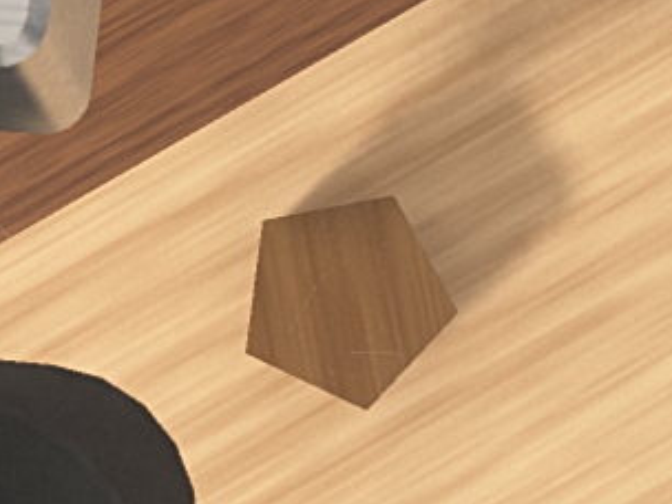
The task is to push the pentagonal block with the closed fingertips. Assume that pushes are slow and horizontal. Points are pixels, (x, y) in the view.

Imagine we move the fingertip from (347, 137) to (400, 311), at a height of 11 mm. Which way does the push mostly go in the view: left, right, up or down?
down

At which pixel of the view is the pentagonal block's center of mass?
(346, 296)

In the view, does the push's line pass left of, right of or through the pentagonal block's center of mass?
Right of it

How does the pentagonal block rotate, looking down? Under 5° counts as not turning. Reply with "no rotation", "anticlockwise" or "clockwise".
clockwise
